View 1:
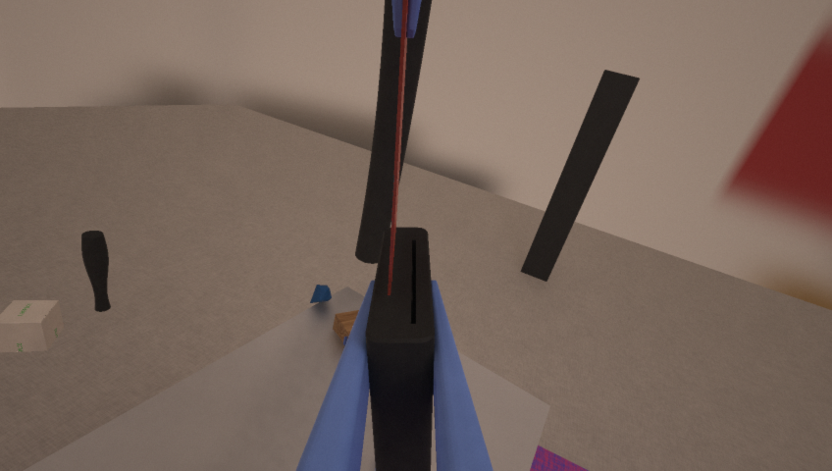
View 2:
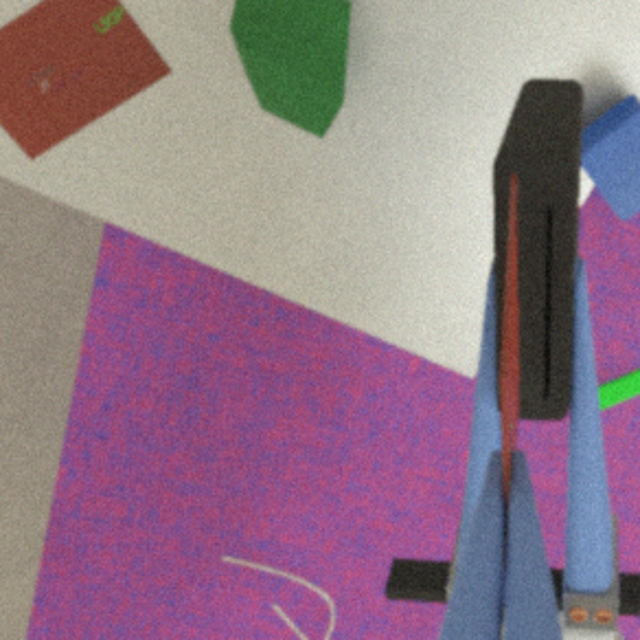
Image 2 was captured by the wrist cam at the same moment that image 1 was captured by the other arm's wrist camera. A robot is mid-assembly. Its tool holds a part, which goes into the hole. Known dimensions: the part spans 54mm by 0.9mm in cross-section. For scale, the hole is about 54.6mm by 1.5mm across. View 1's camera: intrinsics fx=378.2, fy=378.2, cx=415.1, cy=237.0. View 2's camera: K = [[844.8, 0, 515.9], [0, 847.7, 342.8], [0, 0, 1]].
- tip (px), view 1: (392, 253)
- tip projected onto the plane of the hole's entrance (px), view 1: (393, 260)
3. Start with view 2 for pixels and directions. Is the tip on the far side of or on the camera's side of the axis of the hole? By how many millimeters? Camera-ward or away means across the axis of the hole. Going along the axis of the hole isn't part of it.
8.3 mm to the camera's side
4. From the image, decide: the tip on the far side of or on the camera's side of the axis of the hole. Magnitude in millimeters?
8.3 mm to the camera's side
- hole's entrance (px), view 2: (548, 310)
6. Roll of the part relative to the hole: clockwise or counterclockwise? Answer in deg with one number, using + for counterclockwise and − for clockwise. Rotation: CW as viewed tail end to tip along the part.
1
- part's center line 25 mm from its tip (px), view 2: (513, 330)
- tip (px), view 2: (515, 280)
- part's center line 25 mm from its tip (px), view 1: (396, 190)
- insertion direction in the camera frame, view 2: [0.09, -0.49, 0.87]
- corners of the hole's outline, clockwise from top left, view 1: (412, 240), (415, 240), (415, 321), (410, 321)
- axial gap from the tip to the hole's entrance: 3.2 mm
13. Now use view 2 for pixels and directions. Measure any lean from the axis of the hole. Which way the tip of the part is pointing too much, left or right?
It points too much to the left.
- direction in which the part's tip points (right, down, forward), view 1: [-0.08, 0.89, 0.45]
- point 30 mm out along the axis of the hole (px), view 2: (540, 372)
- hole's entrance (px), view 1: (413, 274)
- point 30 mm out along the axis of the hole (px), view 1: (413, 194)
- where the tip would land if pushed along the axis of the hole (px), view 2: (516, 274)
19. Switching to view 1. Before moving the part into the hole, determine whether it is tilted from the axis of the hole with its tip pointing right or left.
left
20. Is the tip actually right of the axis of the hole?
no
